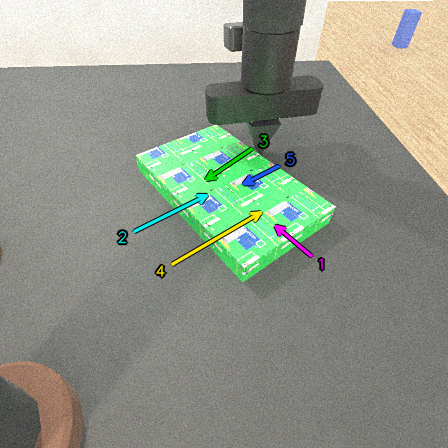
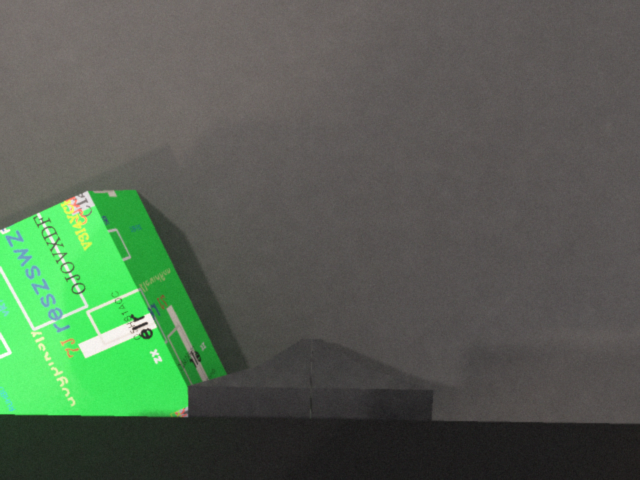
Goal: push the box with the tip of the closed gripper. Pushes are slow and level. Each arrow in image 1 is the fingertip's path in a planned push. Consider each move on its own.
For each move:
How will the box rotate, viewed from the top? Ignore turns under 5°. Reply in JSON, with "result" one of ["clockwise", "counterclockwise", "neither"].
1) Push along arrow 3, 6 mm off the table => {"result": "counterclockwise"}
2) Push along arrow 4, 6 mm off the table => {"result": "counterclockwise"}
